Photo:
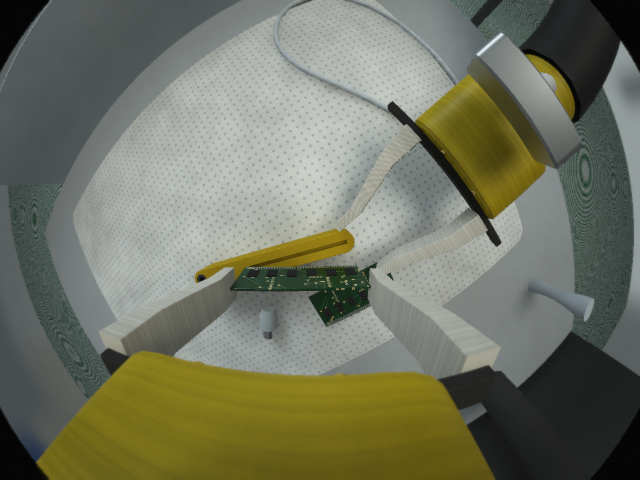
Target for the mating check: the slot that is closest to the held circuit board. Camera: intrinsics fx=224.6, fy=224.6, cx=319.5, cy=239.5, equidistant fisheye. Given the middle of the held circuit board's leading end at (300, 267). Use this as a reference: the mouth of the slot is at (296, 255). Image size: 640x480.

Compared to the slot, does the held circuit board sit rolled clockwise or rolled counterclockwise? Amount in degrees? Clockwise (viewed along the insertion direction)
clockwise, 16°

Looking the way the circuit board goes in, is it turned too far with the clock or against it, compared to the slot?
With it

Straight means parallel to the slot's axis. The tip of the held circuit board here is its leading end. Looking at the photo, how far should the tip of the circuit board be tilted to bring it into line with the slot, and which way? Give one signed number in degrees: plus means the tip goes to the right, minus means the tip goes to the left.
5°

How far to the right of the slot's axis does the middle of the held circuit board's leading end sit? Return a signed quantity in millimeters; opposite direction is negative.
5.8

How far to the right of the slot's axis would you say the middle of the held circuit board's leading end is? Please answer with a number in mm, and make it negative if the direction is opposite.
5.8

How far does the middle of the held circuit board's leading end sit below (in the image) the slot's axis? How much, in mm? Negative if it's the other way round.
5.0

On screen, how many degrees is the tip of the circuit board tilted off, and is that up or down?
4°, up

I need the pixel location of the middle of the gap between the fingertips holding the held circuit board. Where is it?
(300, 284)

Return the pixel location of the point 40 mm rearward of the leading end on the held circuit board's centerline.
(300, 289)

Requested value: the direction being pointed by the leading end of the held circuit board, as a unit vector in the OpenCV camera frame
[-0.07, -0.21, 0.97]

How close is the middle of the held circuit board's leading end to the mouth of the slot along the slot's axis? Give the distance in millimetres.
Can't tell exactly when looking along the axis: about 12 to 32 mm. A side view would help.

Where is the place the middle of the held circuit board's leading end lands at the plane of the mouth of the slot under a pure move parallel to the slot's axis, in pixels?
(303, 260)

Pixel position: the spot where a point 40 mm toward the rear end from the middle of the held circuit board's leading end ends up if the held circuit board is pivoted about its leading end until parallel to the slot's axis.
(294, 285)
